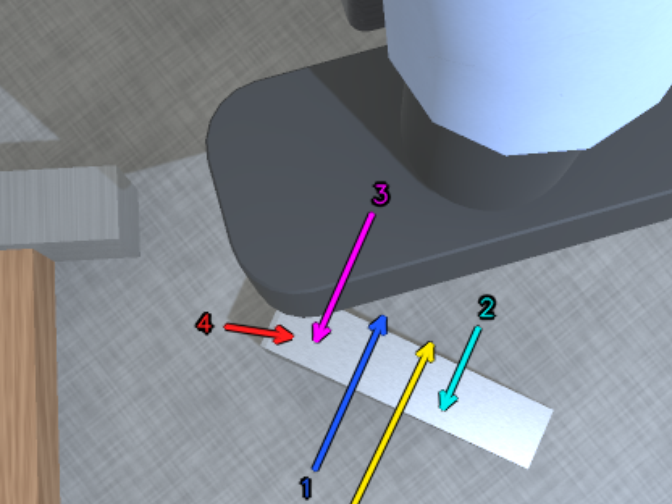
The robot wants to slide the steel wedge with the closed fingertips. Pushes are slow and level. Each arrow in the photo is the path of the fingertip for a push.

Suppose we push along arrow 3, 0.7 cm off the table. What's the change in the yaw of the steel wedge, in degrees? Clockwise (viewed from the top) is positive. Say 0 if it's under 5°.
-18
